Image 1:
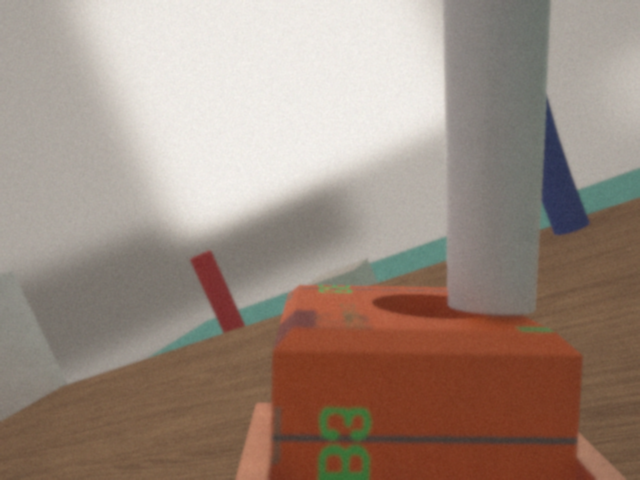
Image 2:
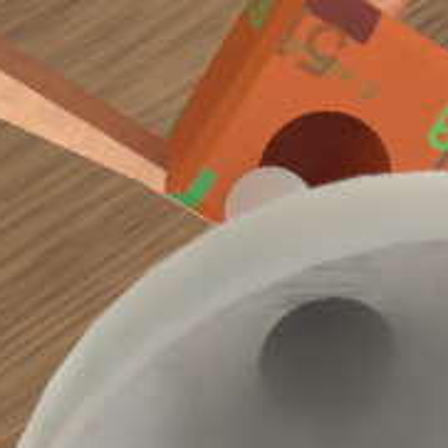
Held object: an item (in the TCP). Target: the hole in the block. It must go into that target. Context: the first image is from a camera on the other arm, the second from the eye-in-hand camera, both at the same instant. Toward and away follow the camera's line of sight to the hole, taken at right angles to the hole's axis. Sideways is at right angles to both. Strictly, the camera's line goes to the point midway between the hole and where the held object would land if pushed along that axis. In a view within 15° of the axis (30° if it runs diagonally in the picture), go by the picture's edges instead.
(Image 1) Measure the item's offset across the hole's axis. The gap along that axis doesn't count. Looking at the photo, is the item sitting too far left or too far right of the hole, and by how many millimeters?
Too far right, 8 mm

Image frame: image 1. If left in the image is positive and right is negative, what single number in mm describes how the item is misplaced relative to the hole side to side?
-8 mm

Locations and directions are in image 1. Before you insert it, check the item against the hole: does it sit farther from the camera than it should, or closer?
Closer

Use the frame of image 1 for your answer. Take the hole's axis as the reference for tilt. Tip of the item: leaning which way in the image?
Right
